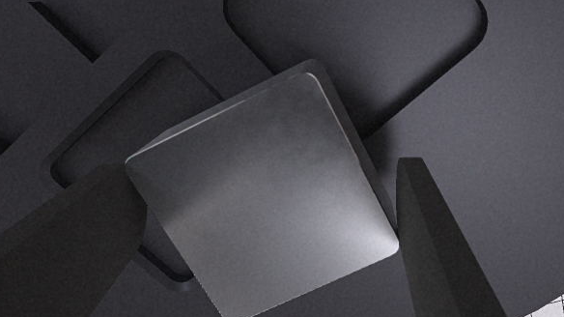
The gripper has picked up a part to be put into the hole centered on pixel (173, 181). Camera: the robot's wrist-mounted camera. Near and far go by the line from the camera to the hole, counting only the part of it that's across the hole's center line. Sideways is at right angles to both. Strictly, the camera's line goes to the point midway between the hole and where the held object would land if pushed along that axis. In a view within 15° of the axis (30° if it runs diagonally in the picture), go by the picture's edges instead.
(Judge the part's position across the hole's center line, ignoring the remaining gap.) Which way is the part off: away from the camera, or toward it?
toward
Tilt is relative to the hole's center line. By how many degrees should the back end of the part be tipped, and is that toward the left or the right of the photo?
2.2°, toward the right.
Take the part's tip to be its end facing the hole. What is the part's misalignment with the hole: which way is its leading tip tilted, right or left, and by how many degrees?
Right, 2.2 degrees
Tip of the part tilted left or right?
Right
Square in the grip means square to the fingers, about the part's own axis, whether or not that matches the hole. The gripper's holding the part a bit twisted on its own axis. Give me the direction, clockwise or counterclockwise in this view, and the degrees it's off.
Counterclockwise, 25.5°
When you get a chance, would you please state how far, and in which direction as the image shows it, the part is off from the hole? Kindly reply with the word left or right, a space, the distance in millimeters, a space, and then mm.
right 25 mm
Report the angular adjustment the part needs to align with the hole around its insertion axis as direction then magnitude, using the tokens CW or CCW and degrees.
CCW 14.8
